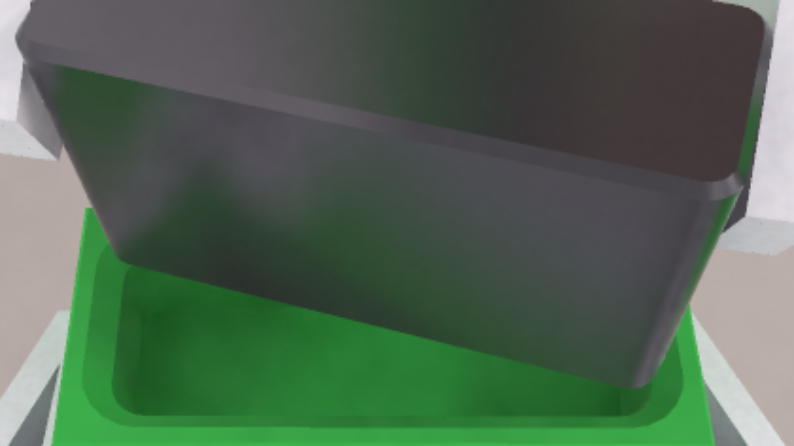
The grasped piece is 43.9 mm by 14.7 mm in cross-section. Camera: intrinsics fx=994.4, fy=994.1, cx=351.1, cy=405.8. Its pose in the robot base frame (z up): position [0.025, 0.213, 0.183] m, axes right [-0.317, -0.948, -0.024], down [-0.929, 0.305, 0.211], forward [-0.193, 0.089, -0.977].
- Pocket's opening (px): (382, 319)
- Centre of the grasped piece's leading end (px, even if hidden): (391, 251)
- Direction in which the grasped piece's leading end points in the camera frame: [0.06, 0.44, 0.89]
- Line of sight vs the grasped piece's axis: 35°
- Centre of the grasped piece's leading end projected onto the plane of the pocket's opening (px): (387, 296)
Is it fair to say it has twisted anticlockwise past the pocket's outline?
No
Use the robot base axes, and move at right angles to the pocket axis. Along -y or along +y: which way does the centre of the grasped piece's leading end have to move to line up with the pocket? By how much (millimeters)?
+y, 1.0 mm
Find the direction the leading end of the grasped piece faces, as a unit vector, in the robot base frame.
[-0.60, 0.16, -0.78]
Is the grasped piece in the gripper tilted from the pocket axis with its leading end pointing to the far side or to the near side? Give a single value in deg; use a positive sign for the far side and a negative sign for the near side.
0
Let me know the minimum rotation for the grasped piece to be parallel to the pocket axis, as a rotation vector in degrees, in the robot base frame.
[3, -1, -2]
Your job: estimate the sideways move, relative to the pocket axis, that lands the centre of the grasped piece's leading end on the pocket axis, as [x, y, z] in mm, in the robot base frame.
[-1.6, 1.0, 1.5]
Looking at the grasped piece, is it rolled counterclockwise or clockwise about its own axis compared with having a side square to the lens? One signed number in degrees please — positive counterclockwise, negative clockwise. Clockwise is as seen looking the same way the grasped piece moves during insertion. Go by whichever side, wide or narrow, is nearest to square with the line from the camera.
-19
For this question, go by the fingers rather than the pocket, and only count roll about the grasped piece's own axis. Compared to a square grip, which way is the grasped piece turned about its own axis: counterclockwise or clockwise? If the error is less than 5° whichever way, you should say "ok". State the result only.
Clockwise
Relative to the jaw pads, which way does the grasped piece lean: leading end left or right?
Right
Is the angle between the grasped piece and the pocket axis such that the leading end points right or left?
Right
